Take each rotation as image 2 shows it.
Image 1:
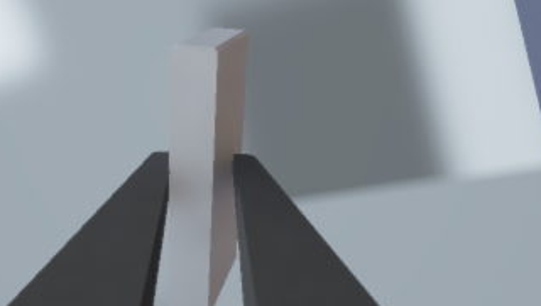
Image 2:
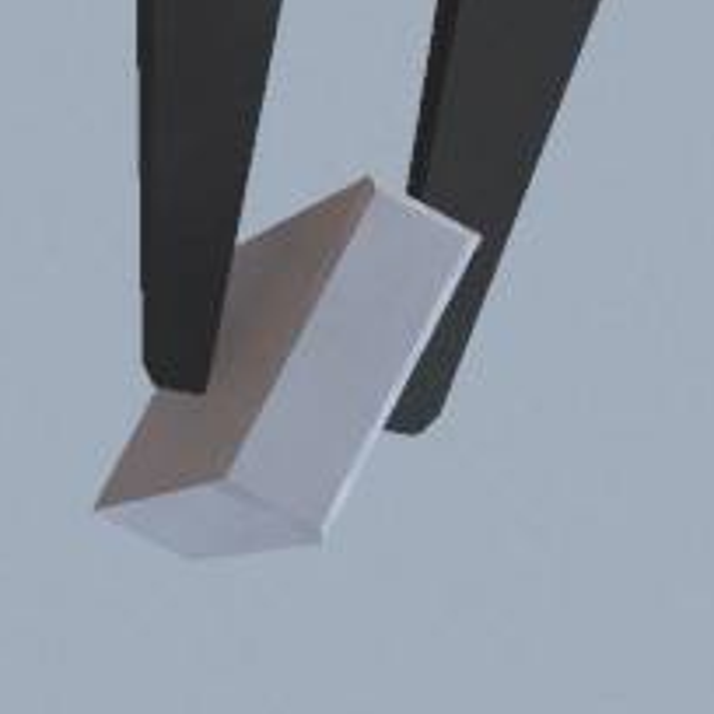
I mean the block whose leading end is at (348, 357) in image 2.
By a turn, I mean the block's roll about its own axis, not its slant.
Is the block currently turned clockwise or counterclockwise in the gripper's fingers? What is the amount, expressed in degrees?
17.1 degrees clockwise
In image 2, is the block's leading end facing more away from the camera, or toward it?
toward
